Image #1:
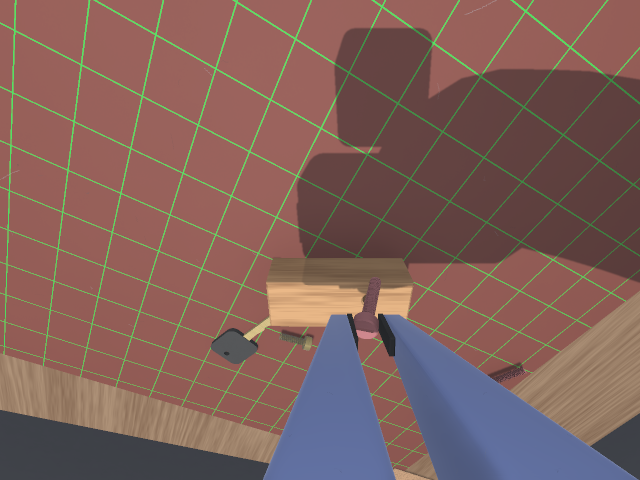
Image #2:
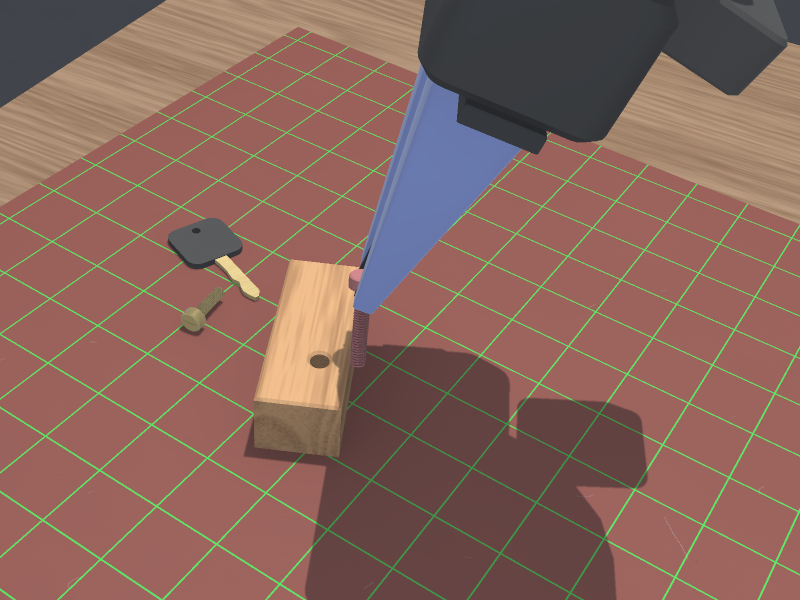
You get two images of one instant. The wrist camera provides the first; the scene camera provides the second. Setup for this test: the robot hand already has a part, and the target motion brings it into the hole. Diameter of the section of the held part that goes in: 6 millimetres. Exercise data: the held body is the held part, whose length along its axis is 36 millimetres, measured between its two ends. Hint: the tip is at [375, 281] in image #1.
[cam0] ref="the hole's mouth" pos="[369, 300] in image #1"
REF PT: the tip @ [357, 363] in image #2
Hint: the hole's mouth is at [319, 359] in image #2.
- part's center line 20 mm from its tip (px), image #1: [370, 305]
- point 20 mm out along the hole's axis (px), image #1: [375, 326]
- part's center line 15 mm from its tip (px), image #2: [360, 327]
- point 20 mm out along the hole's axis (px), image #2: [321, 320]
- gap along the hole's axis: 1.8 mm
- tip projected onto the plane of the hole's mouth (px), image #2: [357, 367]
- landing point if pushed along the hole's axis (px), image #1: [375, 279]

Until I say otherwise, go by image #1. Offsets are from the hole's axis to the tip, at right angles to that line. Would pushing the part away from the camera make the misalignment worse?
No

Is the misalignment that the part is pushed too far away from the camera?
No

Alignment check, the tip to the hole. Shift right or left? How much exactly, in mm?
5.8 mm left

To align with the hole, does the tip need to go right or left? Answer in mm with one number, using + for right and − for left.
-5.8

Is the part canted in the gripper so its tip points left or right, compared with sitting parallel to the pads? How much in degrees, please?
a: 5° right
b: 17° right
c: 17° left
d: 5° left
b

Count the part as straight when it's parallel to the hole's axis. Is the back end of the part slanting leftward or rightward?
It slants leftward.

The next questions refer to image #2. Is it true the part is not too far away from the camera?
Yes

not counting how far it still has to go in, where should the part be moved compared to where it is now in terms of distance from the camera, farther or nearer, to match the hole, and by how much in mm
farther, 3.2 mm
